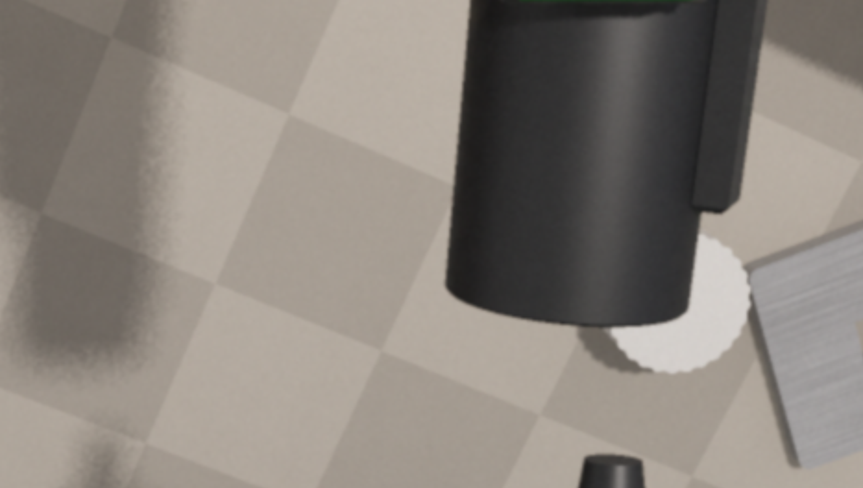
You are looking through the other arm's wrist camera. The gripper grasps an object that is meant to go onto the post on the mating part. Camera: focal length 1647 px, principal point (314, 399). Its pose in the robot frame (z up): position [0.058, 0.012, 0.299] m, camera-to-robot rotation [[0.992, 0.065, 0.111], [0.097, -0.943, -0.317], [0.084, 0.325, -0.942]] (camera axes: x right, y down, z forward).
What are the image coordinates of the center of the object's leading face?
(565, 298)
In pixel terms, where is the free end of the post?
(613, 459)
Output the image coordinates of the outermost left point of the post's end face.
(583, 457)
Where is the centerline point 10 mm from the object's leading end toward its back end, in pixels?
(580, 163)
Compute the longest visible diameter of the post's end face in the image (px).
59
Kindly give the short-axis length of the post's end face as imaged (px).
11
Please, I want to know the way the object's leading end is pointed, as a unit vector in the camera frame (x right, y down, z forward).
[-0.06, 0.96, 0.29]
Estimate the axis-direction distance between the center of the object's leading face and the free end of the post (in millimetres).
12.1
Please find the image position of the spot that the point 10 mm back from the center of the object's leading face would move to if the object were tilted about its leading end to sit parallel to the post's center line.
(572, 162)
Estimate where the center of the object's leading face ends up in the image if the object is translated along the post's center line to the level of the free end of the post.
(557, 457)
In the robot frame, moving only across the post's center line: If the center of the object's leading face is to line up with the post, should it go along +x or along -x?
+x
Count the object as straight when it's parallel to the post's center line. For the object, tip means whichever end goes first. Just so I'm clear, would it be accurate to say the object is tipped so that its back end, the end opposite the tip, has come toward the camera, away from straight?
Yes
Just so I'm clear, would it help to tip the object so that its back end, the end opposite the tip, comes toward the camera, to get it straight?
No
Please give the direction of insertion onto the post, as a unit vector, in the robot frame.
[0.06, -0.98, 0.17]
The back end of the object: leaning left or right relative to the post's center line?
Right
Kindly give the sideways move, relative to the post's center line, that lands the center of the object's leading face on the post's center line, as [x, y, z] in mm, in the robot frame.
[4.2, 0.3, 0.5]
